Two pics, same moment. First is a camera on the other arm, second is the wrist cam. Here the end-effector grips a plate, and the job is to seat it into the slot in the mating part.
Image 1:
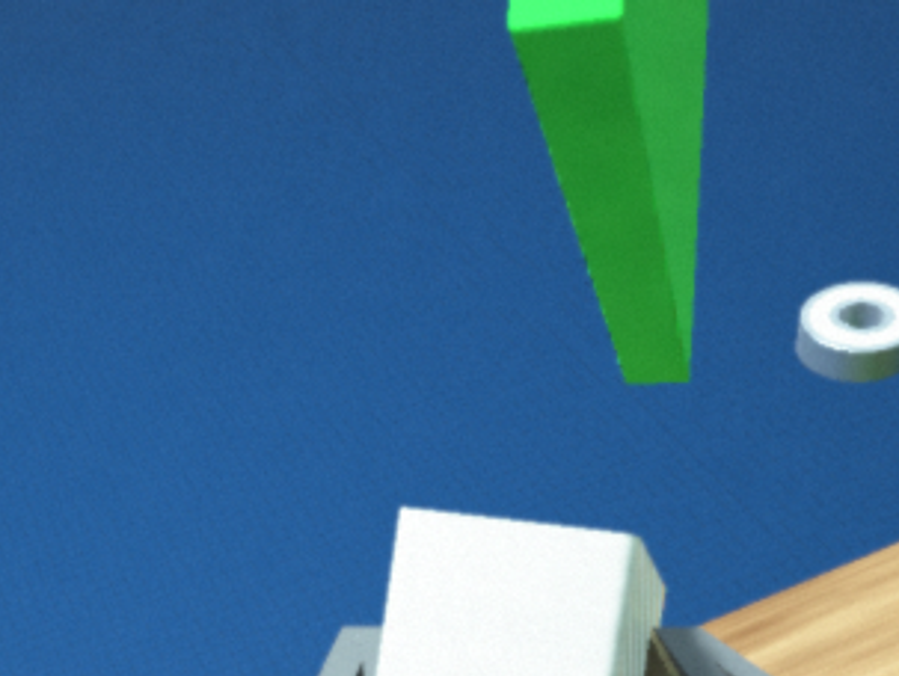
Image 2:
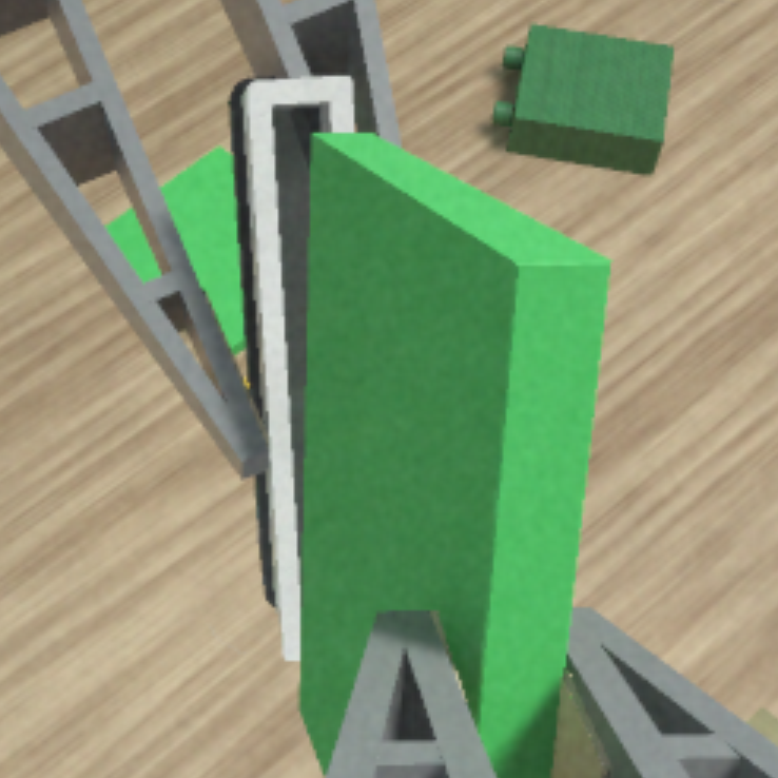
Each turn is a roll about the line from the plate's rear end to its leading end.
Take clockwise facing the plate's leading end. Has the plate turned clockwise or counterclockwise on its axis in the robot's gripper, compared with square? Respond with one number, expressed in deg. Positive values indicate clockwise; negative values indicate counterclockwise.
-1
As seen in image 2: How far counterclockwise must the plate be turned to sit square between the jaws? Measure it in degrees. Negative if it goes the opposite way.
1
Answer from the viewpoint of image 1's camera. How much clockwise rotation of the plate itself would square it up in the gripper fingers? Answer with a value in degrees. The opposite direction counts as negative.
1
